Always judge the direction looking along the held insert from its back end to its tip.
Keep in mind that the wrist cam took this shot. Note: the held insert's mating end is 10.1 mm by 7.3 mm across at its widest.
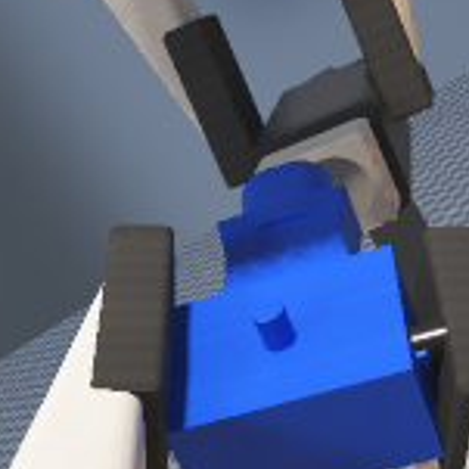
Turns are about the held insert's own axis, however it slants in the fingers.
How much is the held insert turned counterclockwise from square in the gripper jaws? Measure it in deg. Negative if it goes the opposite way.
21

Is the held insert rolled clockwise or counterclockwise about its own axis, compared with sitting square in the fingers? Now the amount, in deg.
21 deg counterclockwise
